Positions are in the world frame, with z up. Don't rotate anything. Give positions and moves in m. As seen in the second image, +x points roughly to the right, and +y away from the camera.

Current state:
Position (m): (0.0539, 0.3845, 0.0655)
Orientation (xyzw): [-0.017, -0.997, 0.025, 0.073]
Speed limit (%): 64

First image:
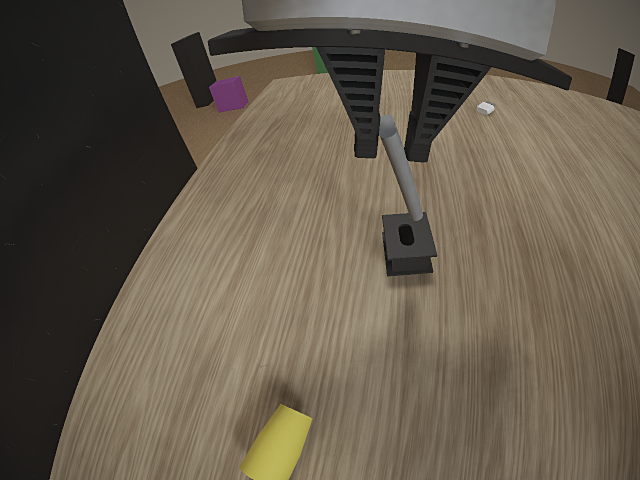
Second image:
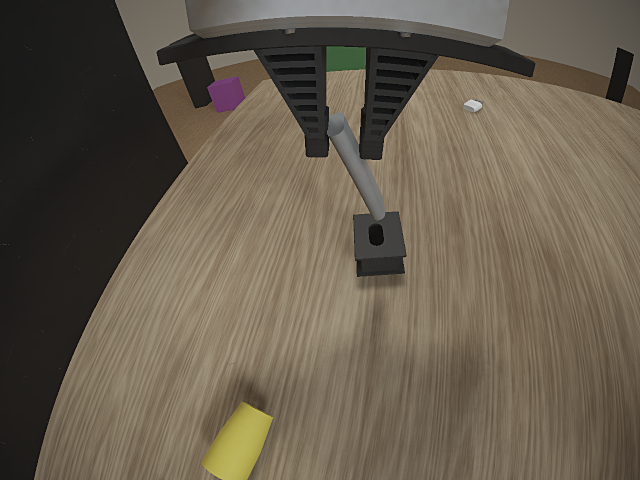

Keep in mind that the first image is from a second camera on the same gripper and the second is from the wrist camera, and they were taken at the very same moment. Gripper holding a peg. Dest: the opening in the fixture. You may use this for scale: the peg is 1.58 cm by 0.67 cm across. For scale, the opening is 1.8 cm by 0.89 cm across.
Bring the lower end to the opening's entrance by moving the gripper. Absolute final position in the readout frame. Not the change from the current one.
(0.0531, 0.3975, 0.0308)
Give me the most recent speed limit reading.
64%
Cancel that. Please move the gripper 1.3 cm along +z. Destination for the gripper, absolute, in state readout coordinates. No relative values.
(0.0539, 0.3845, 0.0785)
